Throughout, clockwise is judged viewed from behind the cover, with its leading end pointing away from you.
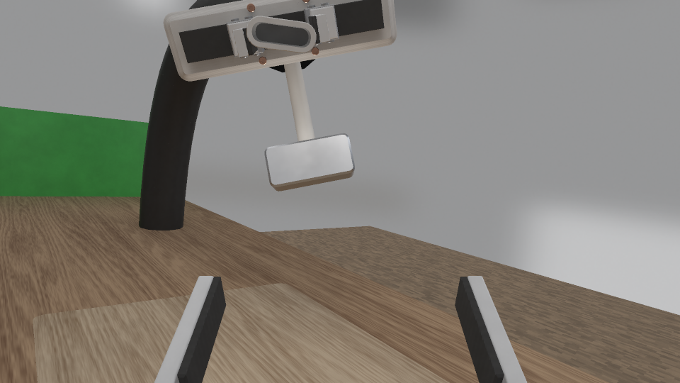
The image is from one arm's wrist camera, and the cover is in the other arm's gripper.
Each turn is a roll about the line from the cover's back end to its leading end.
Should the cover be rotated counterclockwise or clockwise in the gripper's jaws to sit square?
Clockwise
